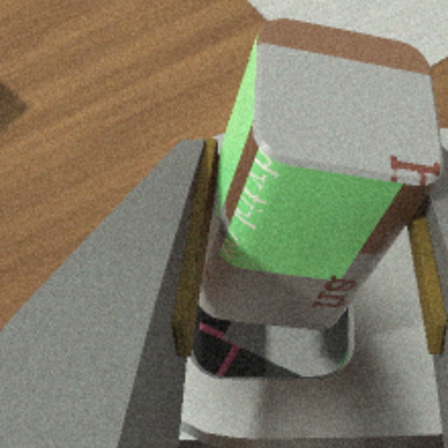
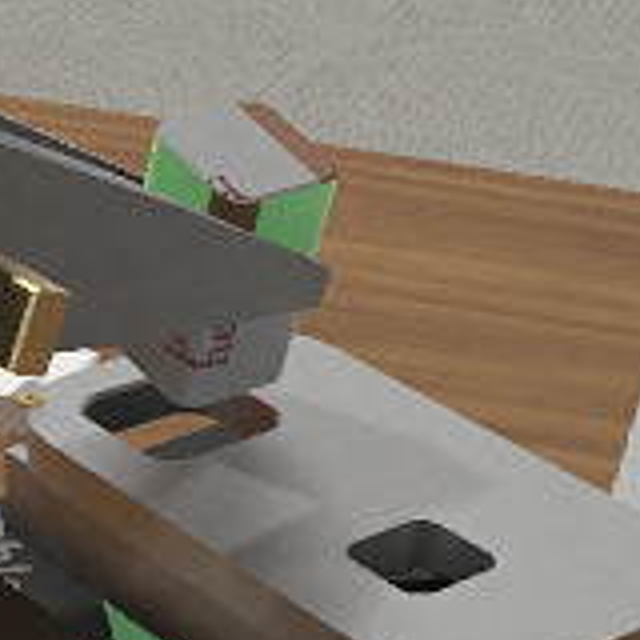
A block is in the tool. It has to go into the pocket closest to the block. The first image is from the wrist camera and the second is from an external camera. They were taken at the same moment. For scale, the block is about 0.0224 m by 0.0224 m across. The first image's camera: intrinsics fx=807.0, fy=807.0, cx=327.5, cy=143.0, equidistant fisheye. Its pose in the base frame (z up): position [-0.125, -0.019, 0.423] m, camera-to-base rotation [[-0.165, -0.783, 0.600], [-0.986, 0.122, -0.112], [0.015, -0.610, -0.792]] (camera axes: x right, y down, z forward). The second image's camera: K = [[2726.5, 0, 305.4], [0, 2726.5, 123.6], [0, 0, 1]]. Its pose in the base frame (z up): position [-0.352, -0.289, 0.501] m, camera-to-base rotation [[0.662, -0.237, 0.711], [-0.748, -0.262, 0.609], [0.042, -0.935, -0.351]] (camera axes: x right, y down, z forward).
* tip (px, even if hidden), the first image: (269, 261)
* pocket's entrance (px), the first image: (270, 302)
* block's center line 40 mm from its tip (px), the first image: (349, 96)
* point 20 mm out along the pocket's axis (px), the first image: (264, 240)
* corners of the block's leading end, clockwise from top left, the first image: (206, 194), (333, 213), (336, 330), (197, 314)
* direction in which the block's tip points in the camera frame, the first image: [-0.29, 0.59, 0.75]
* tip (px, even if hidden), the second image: (195, 355)
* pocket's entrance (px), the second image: (180, 412)
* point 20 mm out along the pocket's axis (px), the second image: (183, 298)
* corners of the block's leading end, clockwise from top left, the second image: (103, 332), (208, 301), (286, 378), (181, 412)
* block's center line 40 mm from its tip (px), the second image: (248, 150)
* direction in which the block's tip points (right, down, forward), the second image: [-0.22, 0.82, 0.53]
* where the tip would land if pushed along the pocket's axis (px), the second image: (193, 408)
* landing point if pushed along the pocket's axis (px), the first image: (272, 288)
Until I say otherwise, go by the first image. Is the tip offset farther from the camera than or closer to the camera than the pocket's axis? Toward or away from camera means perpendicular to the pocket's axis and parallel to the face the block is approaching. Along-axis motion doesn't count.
farther
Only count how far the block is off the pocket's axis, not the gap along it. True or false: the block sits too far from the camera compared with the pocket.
True
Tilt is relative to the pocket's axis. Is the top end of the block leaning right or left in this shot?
Right.
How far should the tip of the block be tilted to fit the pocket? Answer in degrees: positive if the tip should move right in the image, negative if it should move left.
+16°
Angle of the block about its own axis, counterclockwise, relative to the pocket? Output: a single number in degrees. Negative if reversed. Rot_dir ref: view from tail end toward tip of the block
0
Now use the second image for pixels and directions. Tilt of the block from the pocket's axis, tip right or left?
left
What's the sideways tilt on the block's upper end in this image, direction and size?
Right, 10°
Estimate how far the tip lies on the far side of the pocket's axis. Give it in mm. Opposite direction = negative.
1.5
